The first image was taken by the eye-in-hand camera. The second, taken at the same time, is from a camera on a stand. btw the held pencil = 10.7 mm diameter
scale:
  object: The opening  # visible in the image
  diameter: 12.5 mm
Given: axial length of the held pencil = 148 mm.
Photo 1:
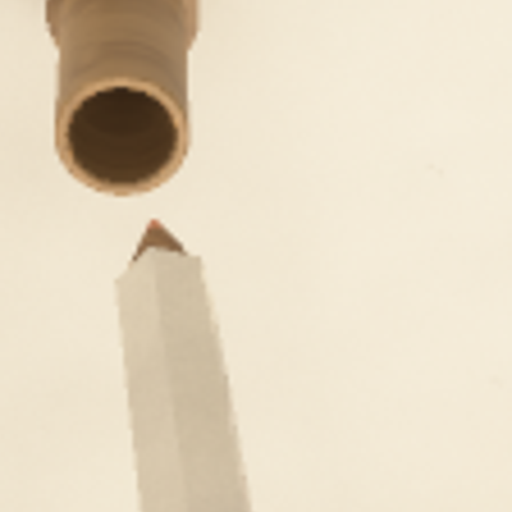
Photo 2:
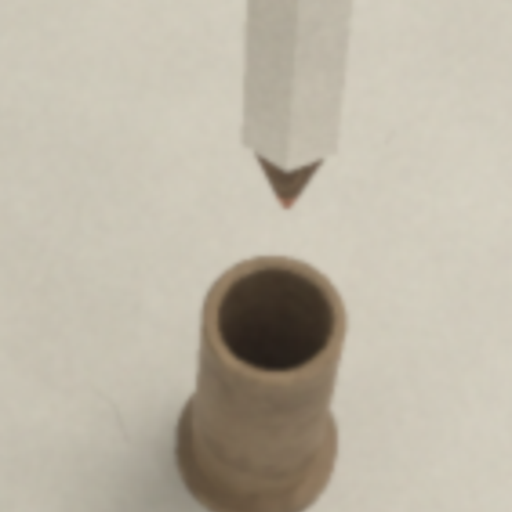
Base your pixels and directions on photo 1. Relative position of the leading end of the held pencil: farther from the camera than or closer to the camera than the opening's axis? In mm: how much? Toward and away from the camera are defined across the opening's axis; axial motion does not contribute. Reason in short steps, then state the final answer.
Photo 1: leading end at [154, 223], opening at [122, 137]
Photo 2: leading end at [286, 205], opening at [274, 318]
Let g be the gap along the axis, d the offset away from photo 1's camera, and s the offset to the right in photo 1
s ≈ 3.6 mm
In photo 1 it looks 9.2 mm out along the axis: 0.47 g + 0.88 d - 0.01 s = 9.2
In photo 2 it looks -0.4 mm across the axis (right is positive): 0.96 d - 0.27 s = -0.4
Solving: g = 18.5 mm, d = 0.6 mm
So: 0.6 mm farther
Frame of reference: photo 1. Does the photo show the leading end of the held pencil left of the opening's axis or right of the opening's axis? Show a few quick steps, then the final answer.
Leading end at [154, 223], opening at [122, 137]
Gap along the axis ≈ 18.8 mm
Pushed straight in, it lands at [153, 142]
Its miss has a component of 31.1 px right
Scale that way ≈ 8.56 px/mm
Offset = 31.1 / 8.56 = 3.6 mm
So: right
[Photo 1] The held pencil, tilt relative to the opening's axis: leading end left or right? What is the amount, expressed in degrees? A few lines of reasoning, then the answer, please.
Leading end at [154, 223]
30 mm back along its center line: [176, 370]
If it were straight, that would be at [157, 376]
The difference has a component of 19.2 px right
At about 10.13 px/mm, that's 19.2 / 10.13 = 1.9 mm
Its rear end leans asin(1.9 / 30) = 4° that way, so its leading end points left
So: 4° left
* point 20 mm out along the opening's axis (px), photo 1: [121, 224]
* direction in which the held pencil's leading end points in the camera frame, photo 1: [-0.11, -0.59, 0.80]
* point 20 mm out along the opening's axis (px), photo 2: [286, 231]
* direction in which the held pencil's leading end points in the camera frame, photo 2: [-0.03, 0.55, 0.83]
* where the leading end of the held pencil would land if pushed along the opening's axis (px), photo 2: [275, 288]
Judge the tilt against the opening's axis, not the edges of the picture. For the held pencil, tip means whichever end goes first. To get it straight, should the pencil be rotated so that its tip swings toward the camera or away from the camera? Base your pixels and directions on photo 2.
Away from the camera
